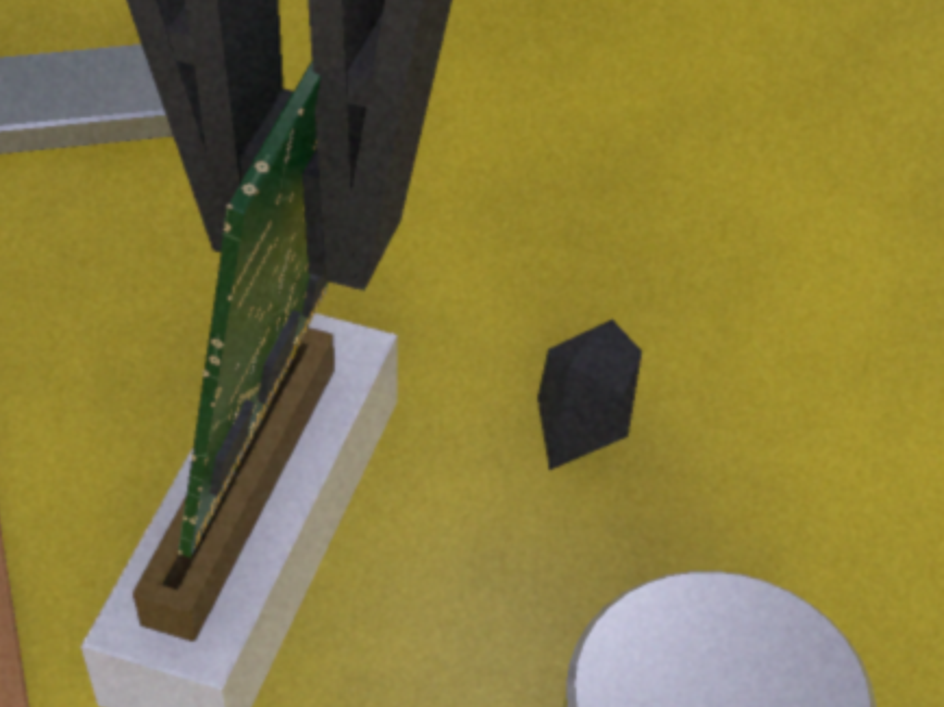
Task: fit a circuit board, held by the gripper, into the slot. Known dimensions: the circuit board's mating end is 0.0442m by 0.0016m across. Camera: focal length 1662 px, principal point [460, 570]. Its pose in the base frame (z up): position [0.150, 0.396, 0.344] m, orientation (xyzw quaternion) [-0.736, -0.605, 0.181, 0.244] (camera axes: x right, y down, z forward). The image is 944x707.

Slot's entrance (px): [239, 456]
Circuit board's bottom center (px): [256, 415]
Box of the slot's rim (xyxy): [160, 338, 308, 588]
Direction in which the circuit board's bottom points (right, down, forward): [-0.21, 0.45, 0.86]
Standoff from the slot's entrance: 14.5 mm
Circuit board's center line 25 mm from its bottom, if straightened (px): [240, 270]
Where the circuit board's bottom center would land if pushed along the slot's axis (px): [264, 486]
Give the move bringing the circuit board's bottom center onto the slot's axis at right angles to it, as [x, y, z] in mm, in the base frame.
[-5.7, -2.6, 0.0]
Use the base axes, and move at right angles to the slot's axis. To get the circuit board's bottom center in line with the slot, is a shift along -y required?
Yes
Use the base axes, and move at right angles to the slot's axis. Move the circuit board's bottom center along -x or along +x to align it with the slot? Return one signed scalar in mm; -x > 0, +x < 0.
+5.7
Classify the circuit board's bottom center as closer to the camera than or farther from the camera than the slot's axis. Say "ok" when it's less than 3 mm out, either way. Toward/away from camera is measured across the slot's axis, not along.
Closer
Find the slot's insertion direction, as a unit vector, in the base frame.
[0.00, 0.00, -1.00]
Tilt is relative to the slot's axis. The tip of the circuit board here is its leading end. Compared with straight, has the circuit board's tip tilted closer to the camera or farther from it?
Farther from the camera.
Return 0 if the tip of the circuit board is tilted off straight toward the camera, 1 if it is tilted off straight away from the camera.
1
